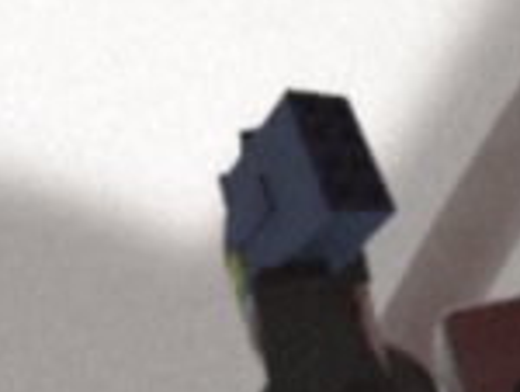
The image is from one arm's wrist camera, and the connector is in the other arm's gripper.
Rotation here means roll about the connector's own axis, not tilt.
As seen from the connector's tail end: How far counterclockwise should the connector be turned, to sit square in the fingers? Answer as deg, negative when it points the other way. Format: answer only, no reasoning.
12
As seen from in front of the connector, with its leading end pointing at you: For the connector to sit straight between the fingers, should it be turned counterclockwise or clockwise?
Clockwise
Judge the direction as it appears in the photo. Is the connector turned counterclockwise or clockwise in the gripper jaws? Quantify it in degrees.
Counterclockwise, 12°
